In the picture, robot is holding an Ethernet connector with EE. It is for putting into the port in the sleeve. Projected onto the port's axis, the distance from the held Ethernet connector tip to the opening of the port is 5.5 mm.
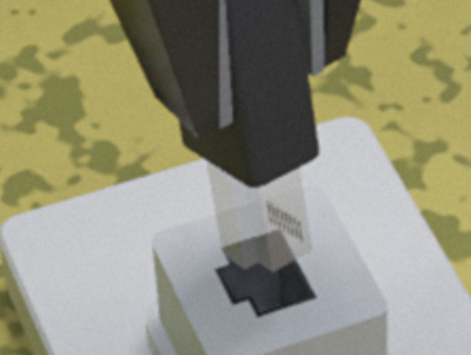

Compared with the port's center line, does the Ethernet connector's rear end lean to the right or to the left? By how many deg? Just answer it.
Left, 5°
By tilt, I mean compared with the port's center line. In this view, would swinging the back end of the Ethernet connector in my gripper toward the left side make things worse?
Yes
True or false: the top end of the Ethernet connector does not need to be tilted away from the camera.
True
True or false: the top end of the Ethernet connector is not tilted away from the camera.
False
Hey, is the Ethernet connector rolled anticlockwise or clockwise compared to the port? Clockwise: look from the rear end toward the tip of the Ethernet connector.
Anticlockwise
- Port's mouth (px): (268, 272)
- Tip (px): (267, 245)
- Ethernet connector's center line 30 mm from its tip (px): (234, 52)
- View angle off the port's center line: 41°
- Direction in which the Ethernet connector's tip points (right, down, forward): [0.07, 0.84, 0.54]
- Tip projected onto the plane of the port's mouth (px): (268, 272)
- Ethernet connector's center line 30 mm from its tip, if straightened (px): (259, 86)
